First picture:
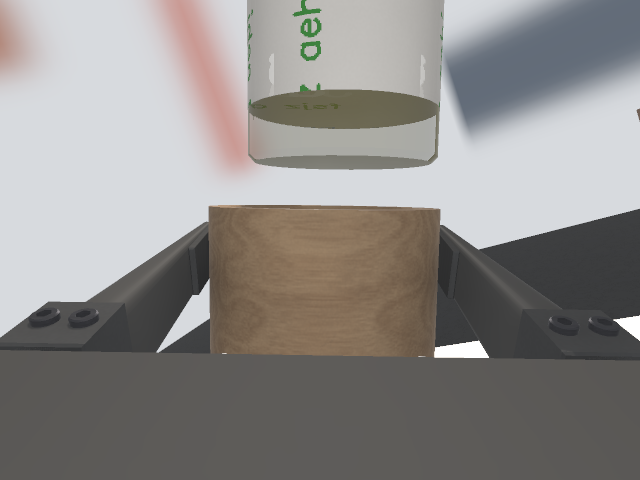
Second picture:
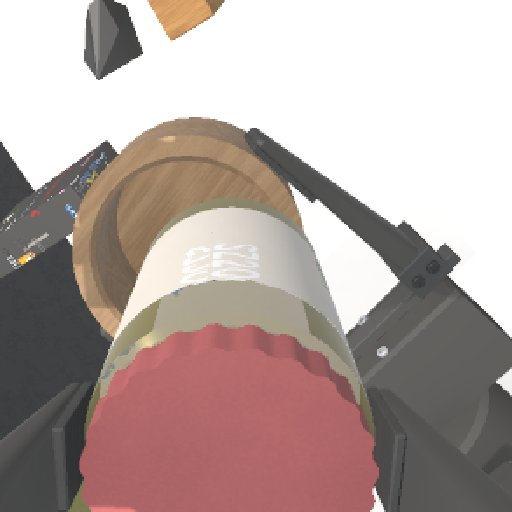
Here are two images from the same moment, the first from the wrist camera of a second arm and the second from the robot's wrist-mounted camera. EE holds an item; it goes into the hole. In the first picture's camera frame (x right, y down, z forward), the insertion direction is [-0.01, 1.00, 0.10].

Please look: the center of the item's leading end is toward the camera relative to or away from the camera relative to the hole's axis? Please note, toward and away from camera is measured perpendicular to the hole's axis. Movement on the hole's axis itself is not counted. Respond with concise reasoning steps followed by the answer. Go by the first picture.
The first picture: leading end at (341, 163), hole at (324, 206)
The second picture: leading end at (231, 288), hole at (189, 260)
Let g be the gap along the axis, d the offset away from the first picture's camera, and s the offset to the right in the first picture
s ≈ 6.2 mm
In the first picture it looks 14.9 mm out along the axis: 1.0 g + 0.02 d = 14.9
In the second picture it looks 16.6 mm across the axis (right is positive): -0.88 d + 0.48 s = 16.6
Solving: g = 15.2 mm, d = -15.5 mm
Answer: Toward
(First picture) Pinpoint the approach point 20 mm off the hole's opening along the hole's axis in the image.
(324, 154)
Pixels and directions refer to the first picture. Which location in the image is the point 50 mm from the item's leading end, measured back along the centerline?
(344, 12)
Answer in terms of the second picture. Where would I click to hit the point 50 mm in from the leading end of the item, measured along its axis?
(230, 342)
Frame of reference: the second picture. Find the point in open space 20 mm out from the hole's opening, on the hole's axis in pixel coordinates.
(185, 276)
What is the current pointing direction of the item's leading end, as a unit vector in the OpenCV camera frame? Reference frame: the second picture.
[0.01, -0.48, 0.88]
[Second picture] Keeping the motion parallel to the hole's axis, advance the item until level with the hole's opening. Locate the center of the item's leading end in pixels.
(231, 275)
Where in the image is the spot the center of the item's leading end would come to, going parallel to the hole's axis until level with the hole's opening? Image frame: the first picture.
(341, 208)
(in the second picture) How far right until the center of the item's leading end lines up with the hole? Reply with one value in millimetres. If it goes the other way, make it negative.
-16.3
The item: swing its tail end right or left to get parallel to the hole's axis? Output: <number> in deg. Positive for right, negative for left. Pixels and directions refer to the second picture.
0
